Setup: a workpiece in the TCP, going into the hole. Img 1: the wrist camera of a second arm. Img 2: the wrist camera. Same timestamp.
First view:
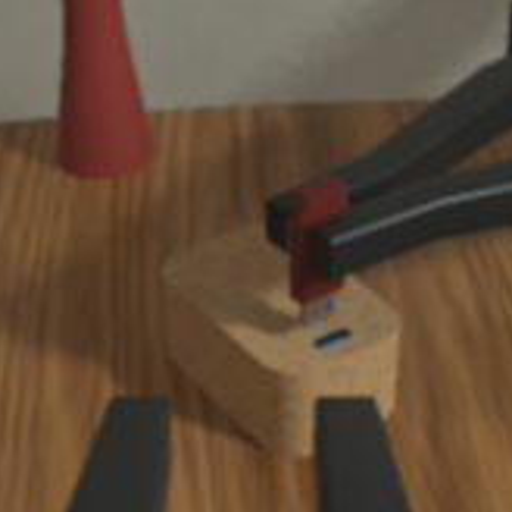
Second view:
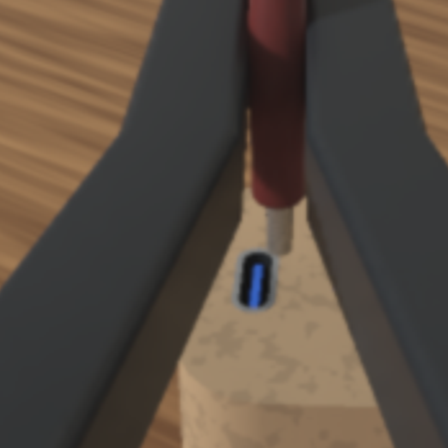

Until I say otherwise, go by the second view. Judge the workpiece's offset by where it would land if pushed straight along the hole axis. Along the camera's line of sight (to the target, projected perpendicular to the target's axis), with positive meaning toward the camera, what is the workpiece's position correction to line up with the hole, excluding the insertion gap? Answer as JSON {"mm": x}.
{"mm": 1.9}
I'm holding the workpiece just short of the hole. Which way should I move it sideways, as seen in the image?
Left.
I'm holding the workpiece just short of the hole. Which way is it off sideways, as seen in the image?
Right.
